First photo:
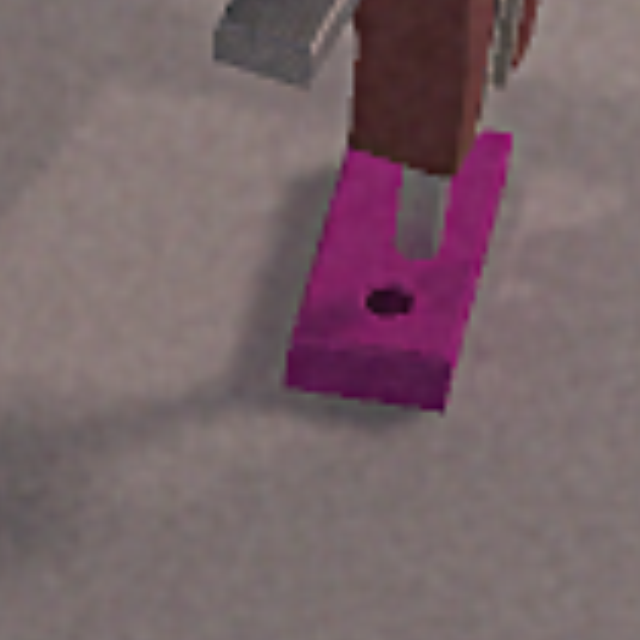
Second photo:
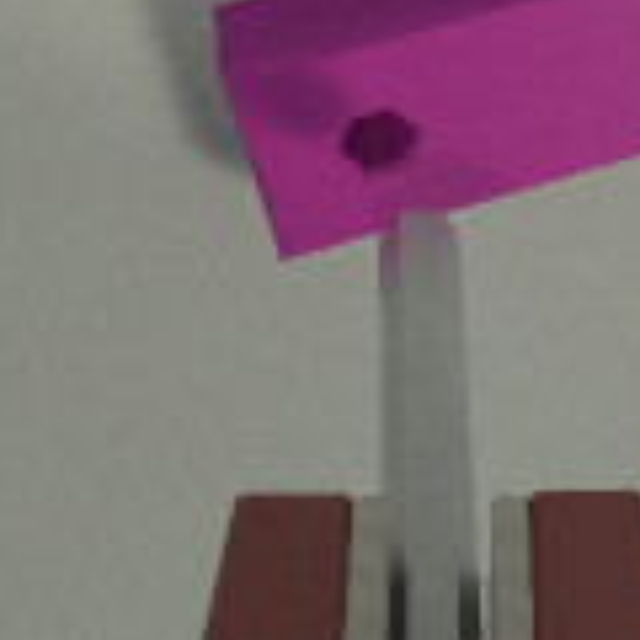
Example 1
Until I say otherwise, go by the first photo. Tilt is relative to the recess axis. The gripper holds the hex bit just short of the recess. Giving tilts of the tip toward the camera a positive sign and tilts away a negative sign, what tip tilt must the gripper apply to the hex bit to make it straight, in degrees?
+7°
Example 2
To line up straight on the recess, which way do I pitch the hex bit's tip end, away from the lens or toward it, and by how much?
Toward the lens, 7°
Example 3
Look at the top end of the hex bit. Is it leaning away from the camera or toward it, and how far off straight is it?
Toward the camera, 7 degrees
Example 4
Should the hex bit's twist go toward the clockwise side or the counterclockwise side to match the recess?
counterclockwise
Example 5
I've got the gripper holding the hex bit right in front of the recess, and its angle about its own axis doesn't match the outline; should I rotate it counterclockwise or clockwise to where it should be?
Rotate it 13° counterclockwise.
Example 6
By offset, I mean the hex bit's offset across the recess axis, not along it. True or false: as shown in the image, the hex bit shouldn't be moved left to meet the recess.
False
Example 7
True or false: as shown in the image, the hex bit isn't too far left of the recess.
True
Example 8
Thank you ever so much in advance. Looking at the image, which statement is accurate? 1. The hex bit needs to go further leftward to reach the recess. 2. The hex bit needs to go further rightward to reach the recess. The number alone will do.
1
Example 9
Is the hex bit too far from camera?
Yes
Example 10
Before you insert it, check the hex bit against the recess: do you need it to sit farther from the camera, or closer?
Closer
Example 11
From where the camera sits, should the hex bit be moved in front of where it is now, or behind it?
in front
